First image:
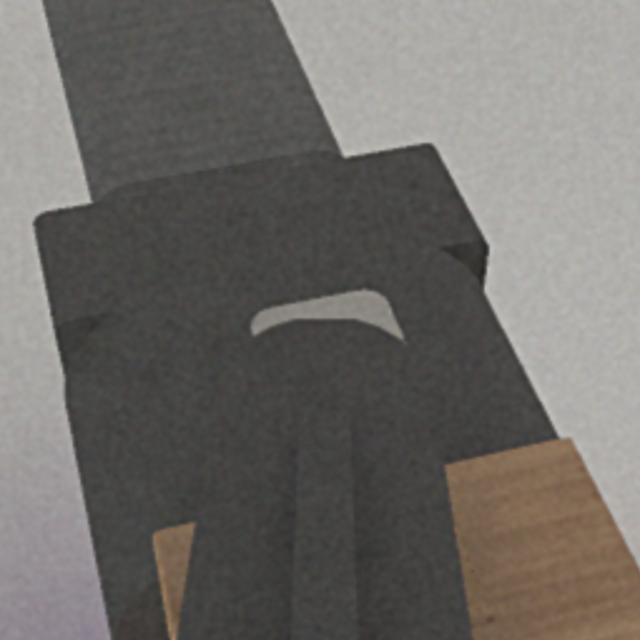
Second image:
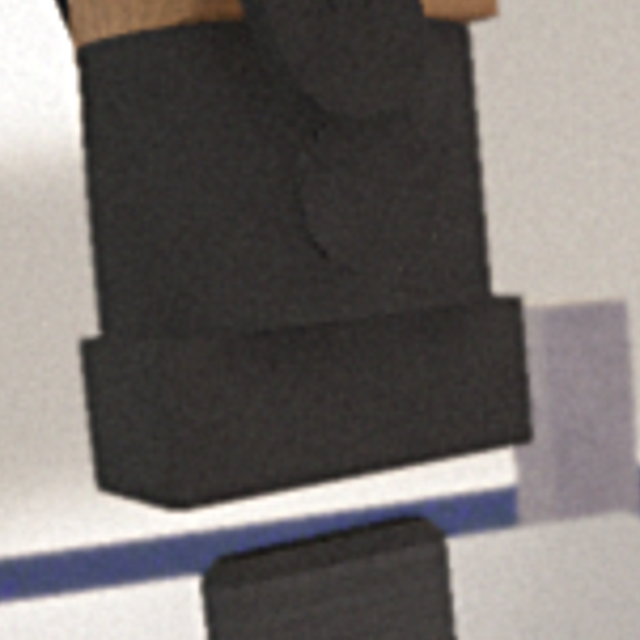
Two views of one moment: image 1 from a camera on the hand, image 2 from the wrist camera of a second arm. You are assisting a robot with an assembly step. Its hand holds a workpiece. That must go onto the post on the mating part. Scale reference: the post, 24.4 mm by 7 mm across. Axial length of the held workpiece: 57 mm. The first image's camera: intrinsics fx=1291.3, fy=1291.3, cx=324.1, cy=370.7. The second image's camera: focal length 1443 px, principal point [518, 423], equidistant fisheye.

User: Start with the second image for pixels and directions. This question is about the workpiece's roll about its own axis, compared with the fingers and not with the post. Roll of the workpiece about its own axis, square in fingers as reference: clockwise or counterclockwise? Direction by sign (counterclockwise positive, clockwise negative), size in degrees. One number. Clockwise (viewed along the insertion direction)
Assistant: 0
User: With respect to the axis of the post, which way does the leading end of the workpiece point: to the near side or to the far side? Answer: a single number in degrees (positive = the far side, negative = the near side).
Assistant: 0
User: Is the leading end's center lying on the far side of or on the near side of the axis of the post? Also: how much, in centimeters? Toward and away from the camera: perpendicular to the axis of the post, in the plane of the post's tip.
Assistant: 0.0 cm
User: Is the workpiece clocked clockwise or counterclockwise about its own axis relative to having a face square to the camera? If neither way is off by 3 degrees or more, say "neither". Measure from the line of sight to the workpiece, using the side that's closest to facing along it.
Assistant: counterclockwise
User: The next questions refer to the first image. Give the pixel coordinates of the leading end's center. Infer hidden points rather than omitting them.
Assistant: [244, 252]
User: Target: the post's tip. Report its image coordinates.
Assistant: [228, 208]
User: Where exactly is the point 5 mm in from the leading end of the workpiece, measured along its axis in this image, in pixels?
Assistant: [257, 289]
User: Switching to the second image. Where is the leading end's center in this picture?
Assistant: [317, 467]
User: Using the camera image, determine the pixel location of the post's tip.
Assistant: [324, 536]
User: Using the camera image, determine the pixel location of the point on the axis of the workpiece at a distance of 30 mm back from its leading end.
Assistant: [284, 120]
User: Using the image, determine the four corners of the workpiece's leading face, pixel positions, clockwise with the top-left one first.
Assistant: [91, 491], [426, 429], [540, 442], [175, 516]
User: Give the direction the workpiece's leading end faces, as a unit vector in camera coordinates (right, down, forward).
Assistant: [0.08, 0.99, 0.14]
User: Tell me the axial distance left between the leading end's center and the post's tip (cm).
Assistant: 0.6 cm
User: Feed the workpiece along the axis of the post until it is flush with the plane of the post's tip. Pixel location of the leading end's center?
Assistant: [324, 536]
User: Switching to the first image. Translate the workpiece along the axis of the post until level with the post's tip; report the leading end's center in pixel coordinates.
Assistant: [228, 208]
